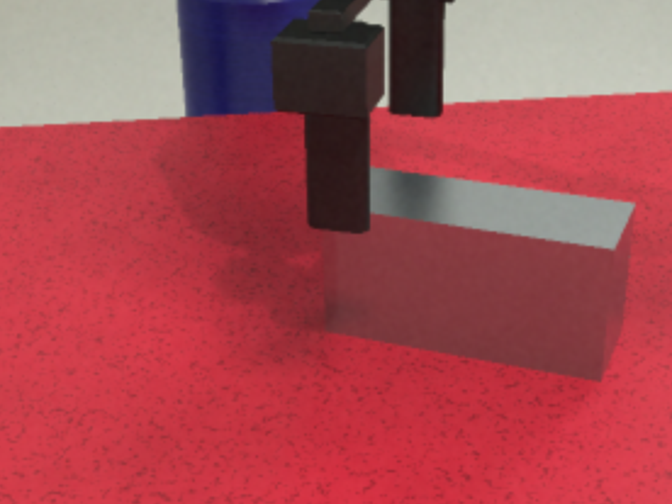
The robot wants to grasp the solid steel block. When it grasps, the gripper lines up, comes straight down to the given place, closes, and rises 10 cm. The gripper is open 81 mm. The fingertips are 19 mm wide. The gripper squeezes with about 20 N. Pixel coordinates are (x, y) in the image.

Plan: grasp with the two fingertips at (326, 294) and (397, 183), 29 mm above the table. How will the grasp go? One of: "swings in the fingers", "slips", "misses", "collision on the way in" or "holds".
swings in the fingers
